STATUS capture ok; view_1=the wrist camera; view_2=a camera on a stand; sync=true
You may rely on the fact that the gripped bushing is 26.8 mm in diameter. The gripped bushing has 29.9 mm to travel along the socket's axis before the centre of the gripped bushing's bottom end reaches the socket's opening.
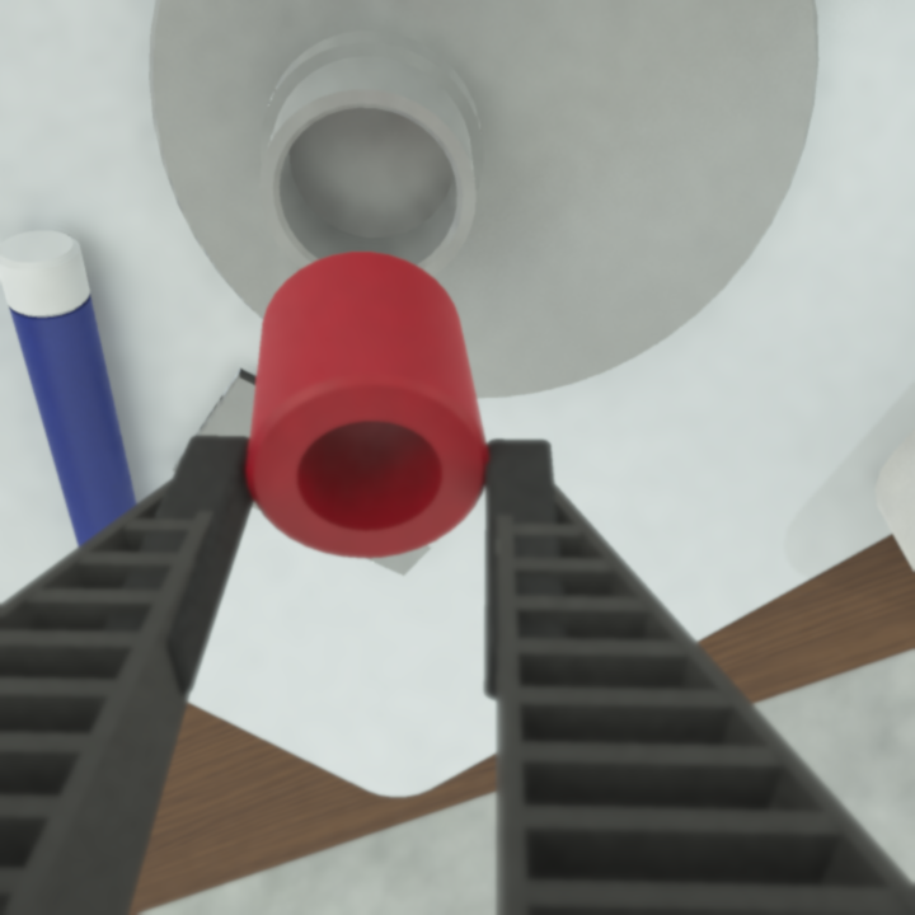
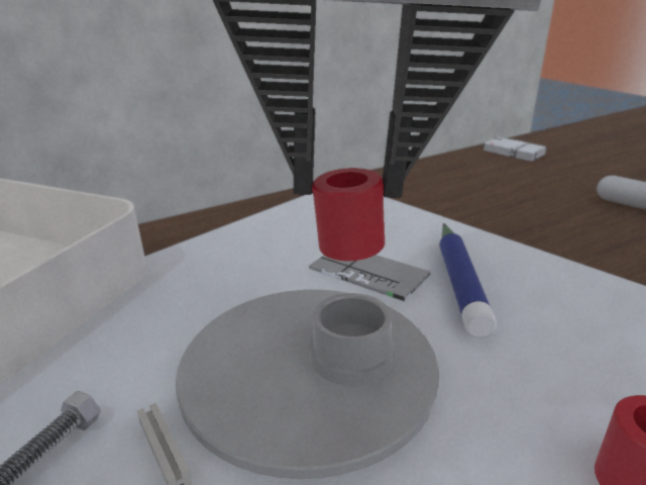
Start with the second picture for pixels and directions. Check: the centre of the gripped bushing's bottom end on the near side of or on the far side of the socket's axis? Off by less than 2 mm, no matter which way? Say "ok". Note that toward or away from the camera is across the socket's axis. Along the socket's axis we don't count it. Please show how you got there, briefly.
The second picture: leading end at (351, 244), socket at (352, 314)
The first picture: leading end at (362, 342), socket at (368, 199)
Let g be the gap along the axis, d the offset away from the second picture's camera, and s the offset to the right in the second picture
s ≈ -0.6 mm
In the second picture it looks 28.3 mm out along the axis: 0.81 g + 0.58 d = 28.3
In the first picture it looks 18.5 mm out along the axis: 0.41 g + 0.91 d + 0.08 s = 18.5
Solving: g = 30.0 mm, d = 6.9 mm
Answer: Far side

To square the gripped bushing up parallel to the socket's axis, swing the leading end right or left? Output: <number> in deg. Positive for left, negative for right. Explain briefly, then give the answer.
Leading end at (351, 244)
20 mm back along its center line: (348, 198)
If it were straight, that would be at (352, 198)
The difference has a component of 4.1 px left
At about 2.59 px/mm, that's 4.1 / 2.59 = 1.6 mm
Its tail end leans asin(1.6 / 20) = 5° that way, so its leading end points right
Answer: 5

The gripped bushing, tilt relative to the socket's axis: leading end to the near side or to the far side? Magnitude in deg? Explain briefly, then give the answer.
Leading end at (351, 244)
20 mm back along its center line: (348, 198)
If it were straight, that would be at (352, 198)
The difference has a component of 0.2 px to the near side
At about 1.01 px/mm, that's 0.2 / 1.01 = 0.2 mm
Its tail end leans asin(0.2 / 20) = 1° that way, so its leading end points to the far side
Answer: Far side, 1°
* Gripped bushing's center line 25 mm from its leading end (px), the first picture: (369, 461)
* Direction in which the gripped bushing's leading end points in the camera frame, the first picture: [-0.11, -0.63, 0.77]
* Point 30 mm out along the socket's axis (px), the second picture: (353, 252)
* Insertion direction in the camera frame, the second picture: [0.01, 0.88, 0.48]
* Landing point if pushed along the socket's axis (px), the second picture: (351, 305)
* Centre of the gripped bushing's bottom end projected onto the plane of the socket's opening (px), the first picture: (372, 240)
